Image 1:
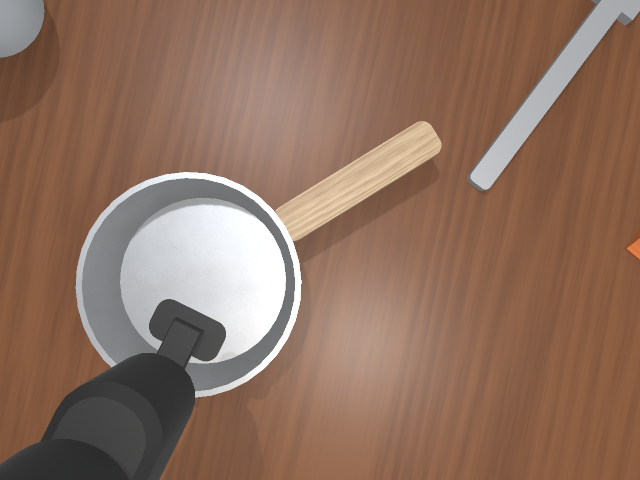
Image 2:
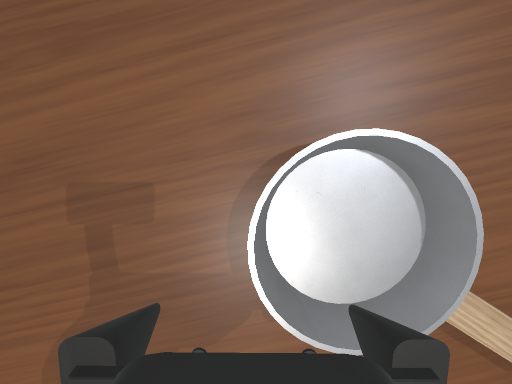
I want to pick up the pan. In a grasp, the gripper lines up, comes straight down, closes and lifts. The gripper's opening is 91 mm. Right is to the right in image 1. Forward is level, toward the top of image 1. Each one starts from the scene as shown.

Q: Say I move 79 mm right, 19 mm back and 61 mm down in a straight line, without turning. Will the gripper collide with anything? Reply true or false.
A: true

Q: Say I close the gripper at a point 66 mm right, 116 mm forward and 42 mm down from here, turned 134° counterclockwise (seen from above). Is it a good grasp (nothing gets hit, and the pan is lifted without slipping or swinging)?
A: No

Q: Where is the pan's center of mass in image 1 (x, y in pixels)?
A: [210, 274]
